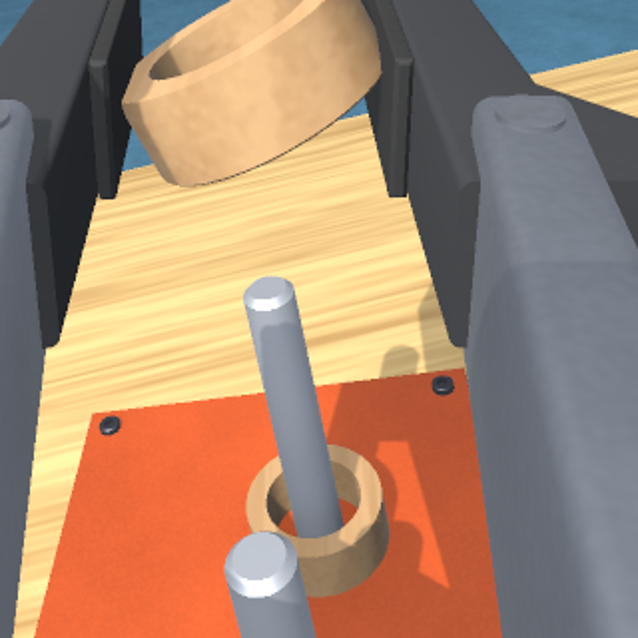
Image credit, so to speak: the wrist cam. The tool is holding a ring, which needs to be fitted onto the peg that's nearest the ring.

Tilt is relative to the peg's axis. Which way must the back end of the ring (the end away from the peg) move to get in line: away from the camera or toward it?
Toward it
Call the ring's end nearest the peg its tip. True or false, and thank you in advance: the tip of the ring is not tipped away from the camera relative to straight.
True
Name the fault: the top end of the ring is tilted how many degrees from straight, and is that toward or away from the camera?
8 degrees away from the camera
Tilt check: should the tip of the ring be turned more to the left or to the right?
left
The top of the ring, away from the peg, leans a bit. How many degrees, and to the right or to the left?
17° to the left
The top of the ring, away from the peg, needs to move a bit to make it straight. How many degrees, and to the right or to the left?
17° to the right
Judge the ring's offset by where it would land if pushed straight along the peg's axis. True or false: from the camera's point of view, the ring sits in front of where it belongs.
True
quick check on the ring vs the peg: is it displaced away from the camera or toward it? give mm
toward the camera, 5.1 mm
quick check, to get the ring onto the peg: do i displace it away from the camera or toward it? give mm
away from the camera, 5.1 mm
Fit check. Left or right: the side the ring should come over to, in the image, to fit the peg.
Left
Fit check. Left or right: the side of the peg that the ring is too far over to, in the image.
Right
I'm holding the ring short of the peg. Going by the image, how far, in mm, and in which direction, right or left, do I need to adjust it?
12.2 mm, left
